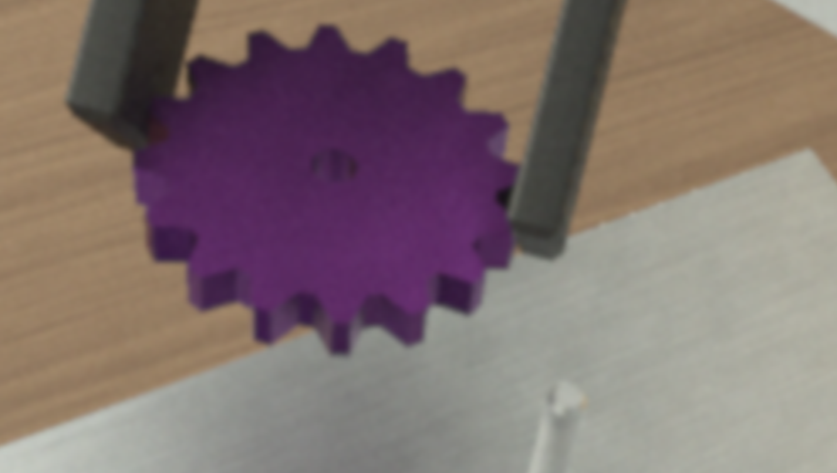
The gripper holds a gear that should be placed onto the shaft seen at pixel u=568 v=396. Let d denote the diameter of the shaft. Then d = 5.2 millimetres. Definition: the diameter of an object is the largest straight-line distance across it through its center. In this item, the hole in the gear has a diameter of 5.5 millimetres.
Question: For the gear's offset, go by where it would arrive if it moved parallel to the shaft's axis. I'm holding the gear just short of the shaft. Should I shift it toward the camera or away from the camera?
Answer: I should shift it toward the camera.
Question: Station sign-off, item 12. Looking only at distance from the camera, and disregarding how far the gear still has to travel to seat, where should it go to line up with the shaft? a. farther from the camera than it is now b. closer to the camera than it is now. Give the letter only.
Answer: b
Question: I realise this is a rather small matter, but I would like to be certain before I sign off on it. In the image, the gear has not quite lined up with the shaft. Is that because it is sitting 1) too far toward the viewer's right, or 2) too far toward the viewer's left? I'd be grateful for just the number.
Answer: 2
